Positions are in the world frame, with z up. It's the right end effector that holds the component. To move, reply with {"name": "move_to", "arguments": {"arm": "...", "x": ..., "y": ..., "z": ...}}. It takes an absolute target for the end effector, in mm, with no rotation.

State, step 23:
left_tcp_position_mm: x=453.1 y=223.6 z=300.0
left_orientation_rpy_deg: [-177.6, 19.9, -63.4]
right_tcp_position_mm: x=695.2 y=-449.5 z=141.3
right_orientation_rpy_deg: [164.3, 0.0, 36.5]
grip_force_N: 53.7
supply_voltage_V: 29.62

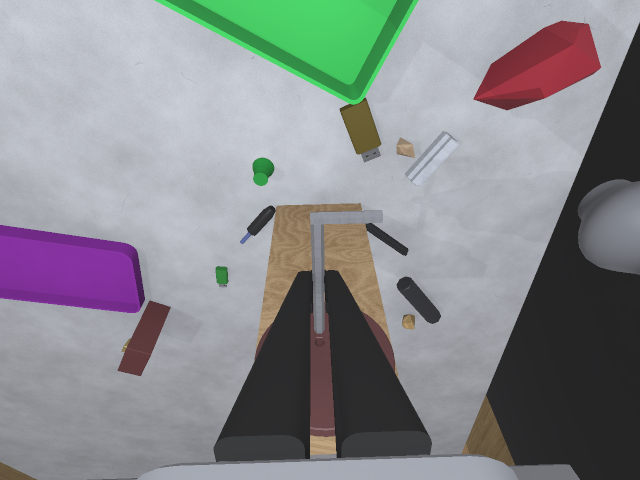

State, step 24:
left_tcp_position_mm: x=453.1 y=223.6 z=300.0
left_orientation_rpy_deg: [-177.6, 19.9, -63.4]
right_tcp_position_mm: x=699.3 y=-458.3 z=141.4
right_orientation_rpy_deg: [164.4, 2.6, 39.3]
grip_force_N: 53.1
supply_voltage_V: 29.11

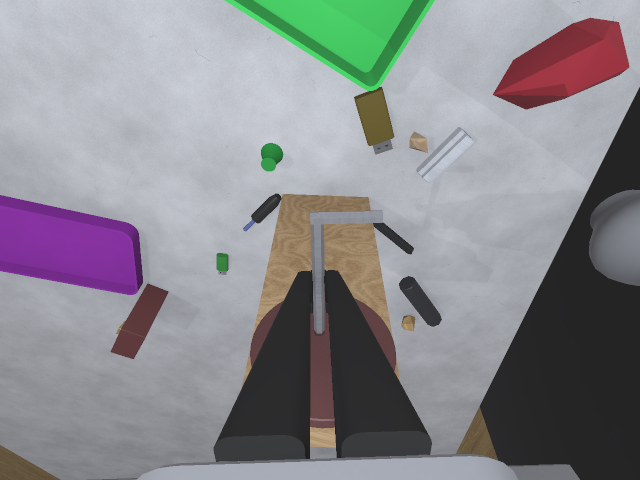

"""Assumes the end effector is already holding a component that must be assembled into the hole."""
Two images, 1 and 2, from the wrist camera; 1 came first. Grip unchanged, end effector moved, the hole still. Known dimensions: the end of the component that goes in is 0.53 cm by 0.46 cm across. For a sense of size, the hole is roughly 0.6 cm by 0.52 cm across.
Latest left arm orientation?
[-177.6, 19.9, -63.4]

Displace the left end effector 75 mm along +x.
{"name": "move_to", "arguments": {"arm": "left", "x": 528.1, "y": 223.6, "z": 300.0}}
